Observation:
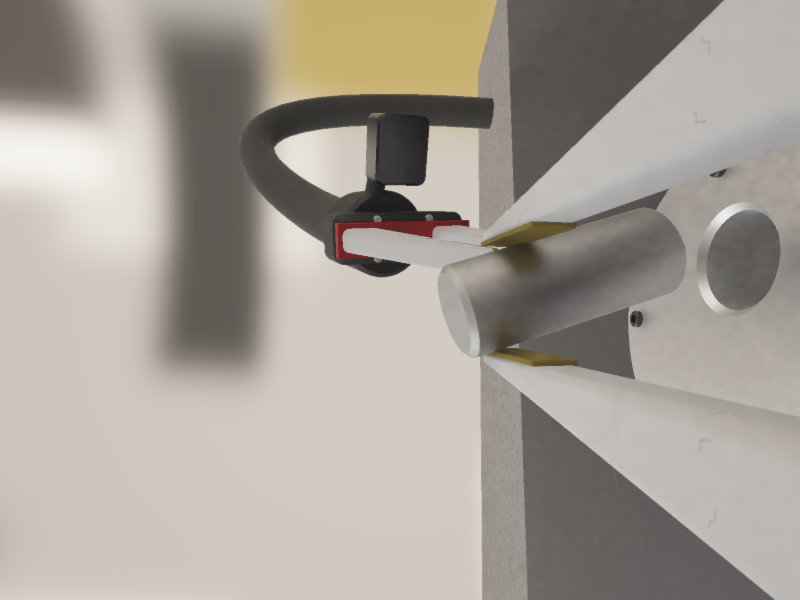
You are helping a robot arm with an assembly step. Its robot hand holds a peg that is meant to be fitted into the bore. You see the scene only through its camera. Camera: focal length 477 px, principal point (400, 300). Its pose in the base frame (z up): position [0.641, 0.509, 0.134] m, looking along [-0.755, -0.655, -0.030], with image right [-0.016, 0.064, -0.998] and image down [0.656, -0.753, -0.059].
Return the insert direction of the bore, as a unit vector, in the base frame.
[0.00, 0.00, -1.00]
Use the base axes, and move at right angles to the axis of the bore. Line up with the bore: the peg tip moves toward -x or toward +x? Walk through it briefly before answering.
Move toward the bottom of the picture ≈ 1.3 mm, along [0.55, -0.83, 0.00]
Move away from the viewer ≈ -0.3 mm, along [-0.83, -0.55, 0.00]
x: 1.3 × 0.55 + -0.3 × -0.83 = 1.0 mm
Answer: +x
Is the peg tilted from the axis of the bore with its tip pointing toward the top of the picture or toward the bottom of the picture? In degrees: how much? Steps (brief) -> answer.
Tip at (655, 250)
50 mm back along its center line: (498, 299)
If it were straight, that would be at (484, 239)
The difference has a component of 57.0 px toward the bottom of the picture
At about 3.55 px/mm, that's 57.0 / 3.55 = 16.1 mm
Its rear end leans asin(16.1 / 50) = 19° that way, so its tip points toward the top of the picture
Answer: 19 degrees up
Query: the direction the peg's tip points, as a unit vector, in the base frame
[-0.32, 0.17, -0.93]
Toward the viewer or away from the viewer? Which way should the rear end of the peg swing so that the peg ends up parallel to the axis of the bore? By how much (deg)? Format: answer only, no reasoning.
11 degrees away
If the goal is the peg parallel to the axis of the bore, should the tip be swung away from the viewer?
no
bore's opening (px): (733, 259)
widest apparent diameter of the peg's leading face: 79 px
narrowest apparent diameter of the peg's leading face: 54 px
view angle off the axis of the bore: 54 degrees
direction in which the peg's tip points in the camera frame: [0.95, -0.29, 0.16]
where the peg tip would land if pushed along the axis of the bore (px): (733, 255)
